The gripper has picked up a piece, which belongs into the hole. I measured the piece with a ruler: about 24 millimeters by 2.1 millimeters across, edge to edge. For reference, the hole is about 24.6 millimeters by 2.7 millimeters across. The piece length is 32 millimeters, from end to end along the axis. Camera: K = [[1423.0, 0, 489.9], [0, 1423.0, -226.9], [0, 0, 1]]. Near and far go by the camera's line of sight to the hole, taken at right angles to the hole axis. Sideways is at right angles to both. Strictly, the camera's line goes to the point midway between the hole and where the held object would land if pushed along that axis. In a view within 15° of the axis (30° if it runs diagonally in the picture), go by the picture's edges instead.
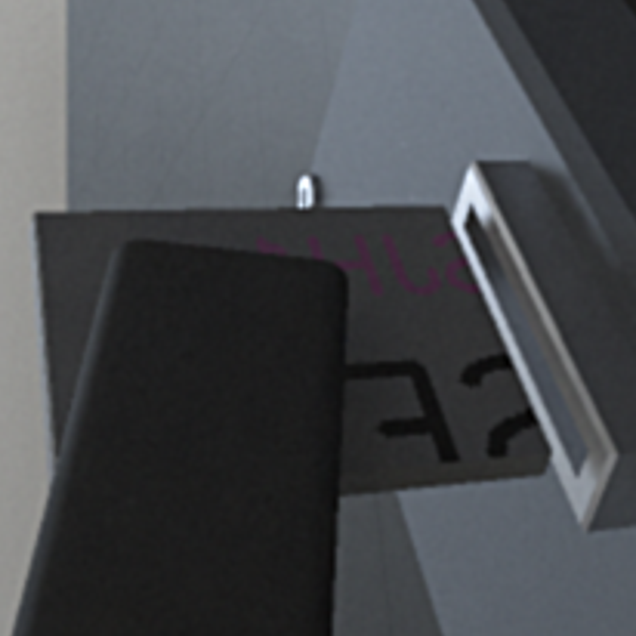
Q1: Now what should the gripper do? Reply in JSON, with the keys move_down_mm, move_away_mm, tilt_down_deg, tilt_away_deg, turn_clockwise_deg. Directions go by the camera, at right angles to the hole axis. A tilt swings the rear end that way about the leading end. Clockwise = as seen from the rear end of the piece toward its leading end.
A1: {"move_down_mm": 0.1, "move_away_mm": -0.1, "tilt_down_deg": 0, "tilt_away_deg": 0, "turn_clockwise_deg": 0}
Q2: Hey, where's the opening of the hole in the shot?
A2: x=519, y=327
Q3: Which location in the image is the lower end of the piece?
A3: x=491, y=327
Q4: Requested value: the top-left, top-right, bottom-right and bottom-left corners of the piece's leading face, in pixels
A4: x=446, y=204, x=555, y=452, x=546, y=475, x=439, y=225
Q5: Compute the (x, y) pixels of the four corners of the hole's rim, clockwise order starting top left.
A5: x=470, y=200, x=588, y=451, x=577, y=480, x=462, y=226
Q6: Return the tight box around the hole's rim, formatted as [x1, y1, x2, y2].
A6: [462, 200, 588, 480]
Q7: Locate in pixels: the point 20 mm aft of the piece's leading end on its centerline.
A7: x=224, y=342
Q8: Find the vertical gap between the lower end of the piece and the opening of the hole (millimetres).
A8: 2
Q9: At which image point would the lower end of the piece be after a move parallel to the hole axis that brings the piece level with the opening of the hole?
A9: x=518, y=326
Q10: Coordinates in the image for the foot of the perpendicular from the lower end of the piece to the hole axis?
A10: x=492, y=329
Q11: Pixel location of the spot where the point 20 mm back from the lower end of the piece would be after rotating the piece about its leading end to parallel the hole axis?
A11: x=224, y=343
